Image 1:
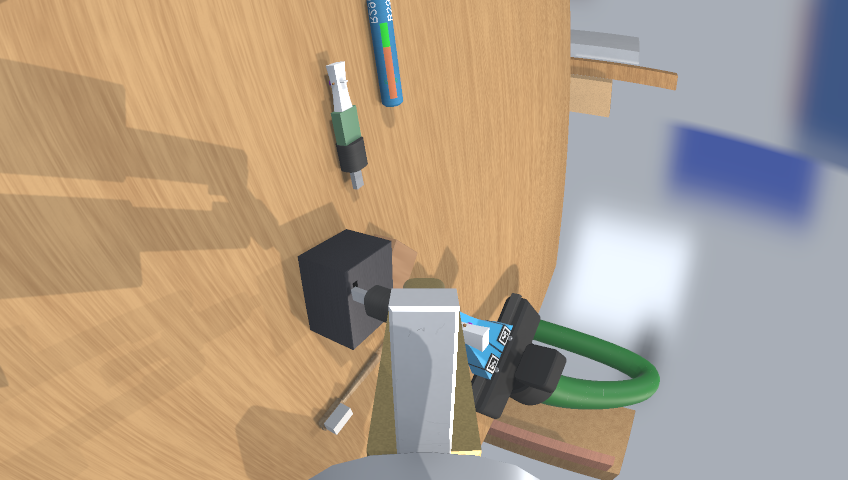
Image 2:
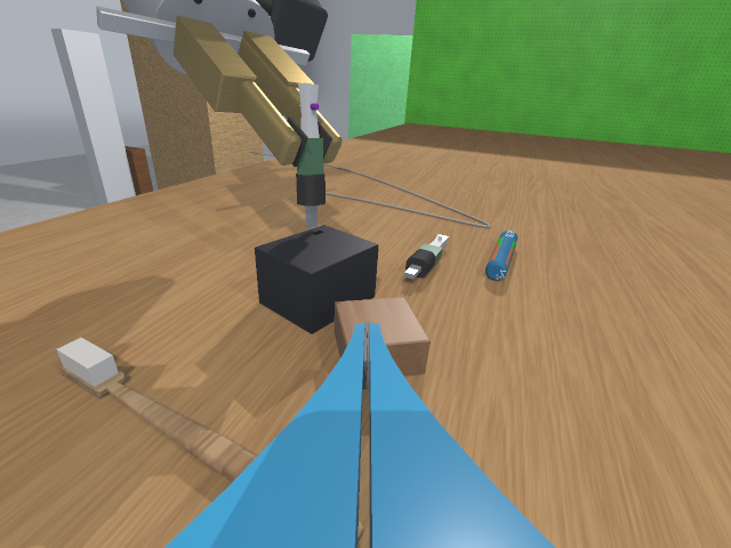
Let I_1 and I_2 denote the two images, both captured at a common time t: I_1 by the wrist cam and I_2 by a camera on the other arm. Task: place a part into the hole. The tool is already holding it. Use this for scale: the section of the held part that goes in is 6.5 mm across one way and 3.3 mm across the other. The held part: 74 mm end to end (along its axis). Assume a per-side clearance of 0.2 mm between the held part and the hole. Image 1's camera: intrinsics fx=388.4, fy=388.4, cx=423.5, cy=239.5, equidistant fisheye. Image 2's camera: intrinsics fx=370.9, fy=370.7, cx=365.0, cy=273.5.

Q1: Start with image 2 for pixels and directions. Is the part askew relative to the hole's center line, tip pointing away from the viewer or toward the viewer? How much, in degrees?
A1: 7° toward
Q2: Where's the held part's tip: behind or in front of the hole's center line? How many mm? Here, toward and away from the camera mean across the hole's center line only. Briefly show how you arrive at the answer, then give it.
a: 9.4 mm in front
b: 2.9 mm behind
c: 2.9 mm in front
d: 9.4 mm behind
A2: Image 2: tip at (311, 226), hole at (317, 232)
Image 1: tip at (354, 293), hole at (355, 287)
Let g be the gap along the axis, d the offset away from image 2's camera, and s the offset to the right in image 2
s ≈ -3.2 mm
In image 2 it looks 3.2 mm out along the axis: 0.93 g + 0.36 d = 3.2
In image 1 it looks 0.2 mm out along the axis: 0.83 g - 0.55 d + 0.04 s = 0.2
Solving: g = 2.3 mm, d = 2.9 mm
So: b
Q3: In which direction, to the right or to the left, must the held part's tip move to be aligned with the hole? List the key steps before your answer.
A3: Tip at (311, 226), hole at (317, 232)
Gap along the axis ≈ 2.3 mm
Pushed straight in, it lands at (312, 230)
Its miss has a component of 5.6 px to the left
Scale that way ≈ 1.74 px/mm
Offset = 5.6 / 1.74 = 3.2 mm
So: right
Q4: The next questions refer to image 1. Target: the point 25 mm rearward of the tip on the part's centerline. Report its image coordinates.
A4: (391, 307)
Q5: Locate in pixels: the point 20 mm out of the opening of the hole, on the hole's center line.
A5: (387, 298)
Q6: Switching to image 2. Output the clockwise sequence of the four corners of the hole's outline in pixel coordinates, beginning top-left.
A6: (311, 233), (319, 230), (324, 232), (315, 234)
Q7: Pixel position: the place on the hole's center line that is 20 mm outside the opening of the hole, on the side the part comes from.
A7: (317, 198)
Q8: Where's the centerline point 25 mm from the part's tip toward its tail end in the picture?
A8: (310, 183)
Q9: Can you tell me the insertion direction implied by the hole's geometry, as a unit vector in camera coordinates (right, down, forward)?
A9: [-0.06, 0.89, 0.46]
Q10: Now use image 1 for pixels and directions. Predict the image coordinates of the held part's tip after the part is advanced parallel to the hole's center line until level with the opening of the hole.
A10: (350, 291)
